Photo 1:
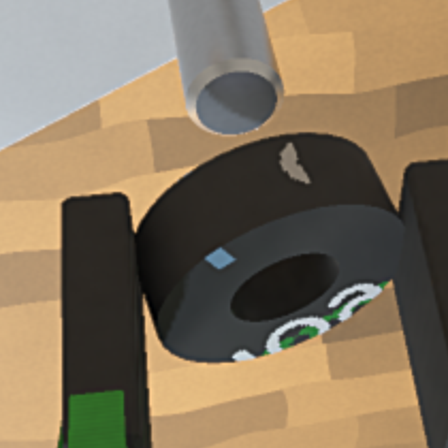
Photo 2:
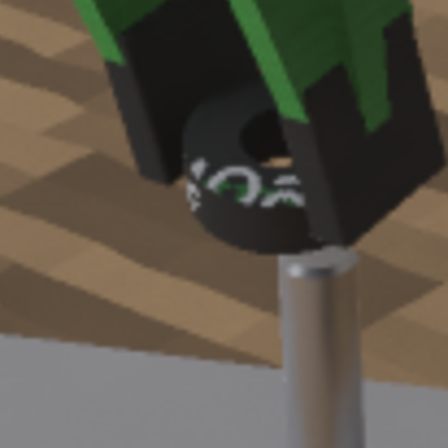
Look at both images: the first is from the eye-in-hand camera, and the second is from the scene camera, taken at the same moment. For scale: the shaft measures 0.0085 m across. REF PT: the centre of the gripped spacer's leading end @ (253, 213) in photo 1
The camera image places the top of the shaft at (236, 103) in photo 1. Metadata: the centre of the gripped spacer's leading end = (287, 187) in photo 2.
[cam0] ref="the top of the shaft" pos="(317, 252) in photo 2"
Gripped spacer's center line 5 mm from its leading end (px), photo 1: (276, 266)
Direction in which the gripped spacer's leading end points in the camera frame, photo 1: [-0.34, -0.68, 0.65]
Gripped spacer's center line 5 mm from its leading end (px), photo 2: (284, 150)
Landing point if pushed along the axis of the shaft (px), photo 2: (291, 265)
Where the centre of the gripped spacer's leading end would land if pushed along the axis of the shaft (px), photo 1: (236, 137)
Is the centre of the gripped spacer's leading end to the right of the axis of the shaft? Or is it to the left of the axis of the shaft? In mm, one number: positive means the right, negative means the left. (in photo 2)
-2.8
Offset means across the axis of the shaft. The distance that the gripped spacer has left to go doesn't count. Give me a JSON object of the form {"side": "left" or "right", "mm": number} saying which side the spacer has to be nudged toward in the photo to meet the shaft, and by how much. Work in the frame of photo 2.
{"side": "right", "mm": 2.8}
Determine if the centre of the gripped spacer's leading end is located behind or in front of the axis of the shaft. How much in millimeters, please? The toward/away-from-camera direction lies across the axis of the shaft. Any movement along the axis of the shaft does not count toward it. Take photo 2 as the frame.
In front, 2.6 mm
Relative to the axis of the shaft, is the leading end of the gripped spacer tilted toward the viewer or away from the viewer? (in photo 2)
Away
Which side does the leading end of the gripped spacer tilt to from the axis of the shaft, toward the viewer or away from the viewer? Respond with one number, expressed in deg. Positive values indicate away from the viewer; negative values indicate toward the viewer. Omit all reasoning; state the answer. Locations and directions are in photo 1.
-13.3
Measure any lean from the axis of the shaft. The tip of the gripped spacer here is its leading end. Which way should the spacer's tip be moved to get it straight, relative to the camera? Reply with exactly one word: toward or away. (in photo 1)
away
